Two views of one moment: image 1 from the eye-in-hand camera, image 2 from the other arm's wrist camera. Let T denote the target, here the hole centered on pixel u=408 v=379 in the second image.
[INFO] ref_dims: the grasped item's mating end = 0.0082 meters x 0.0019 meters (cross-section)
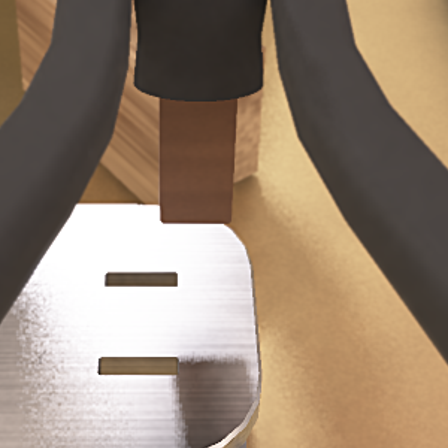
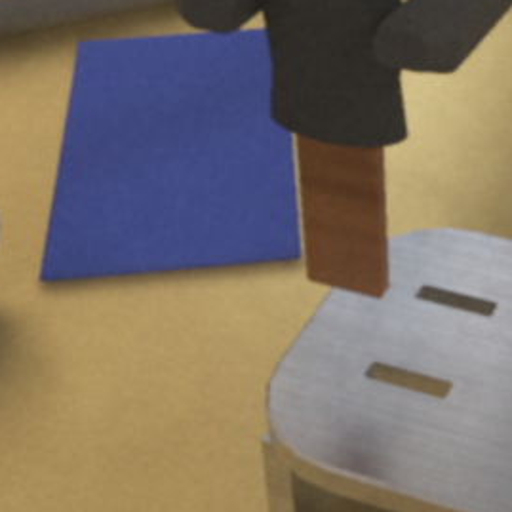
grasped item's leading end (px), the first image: (195, 218)
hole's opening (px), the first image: (141, 279)
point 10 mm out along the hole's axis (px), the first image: (140, 217)
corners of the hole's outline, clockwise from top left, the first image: (104, 271), (178, 271), (178, 287), (103, 287)
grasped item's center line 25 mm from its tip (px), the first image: (199, 34)
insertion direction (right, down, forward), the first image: [-0.02, 0.82, 0.57]
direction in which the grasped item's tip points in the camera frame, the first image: [-0.02, 0.82, 0.57]
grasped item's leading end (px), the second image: (348, 284)
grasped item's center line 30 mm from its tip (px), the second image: (332, 18)
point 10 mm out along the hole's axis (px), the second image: (405, 302)
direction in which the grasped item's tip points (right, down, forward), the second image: [0.02, 0.85, 0.52]
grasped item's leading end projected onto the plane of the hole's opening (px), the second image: (352, 361)
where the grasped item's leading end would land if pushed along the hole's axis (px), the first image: (193, 281)
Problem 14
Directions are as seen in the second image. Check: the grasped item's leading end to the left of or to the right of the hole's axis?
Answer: left
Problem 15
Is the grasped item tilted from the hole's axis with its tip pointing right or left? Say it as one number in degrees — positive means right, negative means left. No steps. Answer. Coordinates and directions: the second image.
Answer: 0
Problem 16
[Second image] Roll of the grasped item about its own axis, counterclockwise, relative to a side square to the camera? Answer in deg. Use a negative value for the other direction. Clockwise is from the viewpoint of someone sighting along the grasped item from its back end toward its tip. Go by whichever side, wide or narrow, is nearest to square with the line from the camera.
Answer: -27
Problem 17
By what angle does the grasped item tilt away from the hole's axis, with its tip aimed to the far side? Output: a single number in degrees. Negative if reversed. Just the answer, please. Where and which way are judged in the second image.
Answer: 0
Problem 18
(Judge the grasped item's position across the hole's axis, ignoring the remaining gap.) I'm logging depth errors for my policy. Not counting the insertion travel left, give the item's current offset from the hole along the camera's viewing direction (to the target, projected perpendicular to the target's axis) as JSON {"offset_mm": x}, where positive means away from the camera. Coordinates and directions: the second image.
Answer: {"offset_mm": 3.0}
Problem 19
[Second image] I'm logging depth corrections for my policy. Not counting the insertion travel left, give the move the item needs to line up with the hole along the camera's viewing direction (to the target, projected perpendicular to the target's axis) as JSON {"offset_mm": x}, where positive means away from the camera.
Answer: {"offset_mm": -3.0}
